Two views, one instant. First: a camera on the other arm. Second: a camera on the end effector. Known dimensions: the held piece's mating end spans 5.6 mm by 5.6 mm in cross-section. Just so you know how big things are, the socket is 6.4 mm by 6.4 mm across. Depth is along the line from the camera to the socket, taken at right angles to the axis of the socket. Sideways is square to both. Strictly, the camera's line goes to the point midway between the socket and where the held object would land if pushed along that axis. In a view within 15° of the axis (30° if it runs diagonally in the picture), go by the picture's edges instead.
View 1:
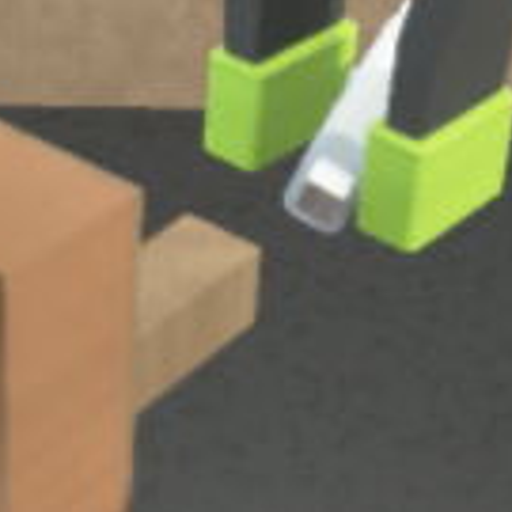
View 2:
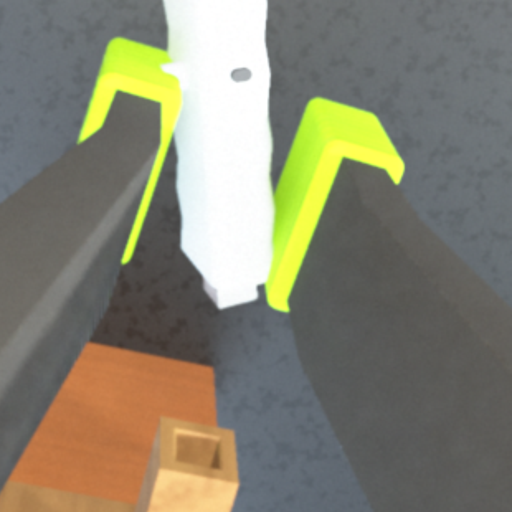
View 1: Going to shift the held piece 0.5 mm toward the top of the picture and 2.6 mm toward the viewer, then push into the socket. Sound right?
Not yet. Tilt the held piece's rear end 13.6 deg toward the bottom of the picture and 10.9 deg toward the viewer, pivoting on its leading end. Twist it 19.7 deg clockwise, as seen from its rear end. Then make that move, and guide it straight in.

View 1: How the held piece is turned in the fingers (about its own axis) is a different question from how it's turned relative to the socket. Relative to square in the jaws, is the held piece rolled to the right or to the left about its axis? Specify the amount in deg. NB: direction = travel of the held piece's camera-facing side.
19.8 deg right

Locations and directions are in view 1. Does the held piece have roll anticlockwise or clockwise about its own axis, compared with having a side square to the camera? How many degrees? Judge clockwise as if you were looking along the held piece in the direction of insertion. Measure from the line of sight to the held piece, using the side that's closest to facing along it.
Unclear from this view: somewhere between 6.0 deg clockwise and 24.0 deg anticlockwise. A closer look or another angle would help.

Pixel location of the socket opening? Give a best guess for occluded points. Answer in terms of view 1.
(221, 268)

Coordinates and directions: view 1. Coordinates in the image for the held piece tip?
(317, 202)

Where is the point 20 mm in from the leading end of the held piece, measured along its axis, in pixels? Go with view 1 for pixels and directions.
(357, 134)

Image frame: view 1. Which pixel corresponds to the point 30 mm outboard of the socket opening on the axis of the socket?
(351, 173)

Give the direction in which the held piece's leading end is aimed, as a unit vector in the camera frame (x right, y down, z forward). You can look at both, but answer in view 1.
[-0.32, 0.49, -0.81]

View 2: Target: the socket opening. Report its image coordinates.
(198, 448)

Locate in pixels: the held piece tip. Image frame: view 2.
(230, 294)

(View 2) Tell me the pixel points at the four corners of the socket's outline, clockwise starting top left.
(176, 430), (218, 438), (220, 468), (176, 459)

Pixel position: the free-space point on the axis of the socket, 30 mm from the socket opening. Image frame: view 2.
(251, 266)

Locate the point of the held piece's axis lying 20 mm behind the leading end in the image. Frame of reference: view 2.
(222, 162)

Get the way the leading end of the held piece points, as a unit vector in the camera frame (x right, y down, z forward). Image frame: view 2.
[0.06, 0.96, 0.27]

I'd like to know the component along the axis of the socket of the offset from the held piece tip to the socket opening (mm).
23.9

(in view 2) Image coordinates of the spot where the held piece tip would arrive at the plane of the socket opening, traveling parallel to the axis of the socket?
(189, 436)

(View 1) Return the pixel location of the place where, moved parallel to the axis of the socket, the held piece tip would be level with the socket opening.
(212, 279)
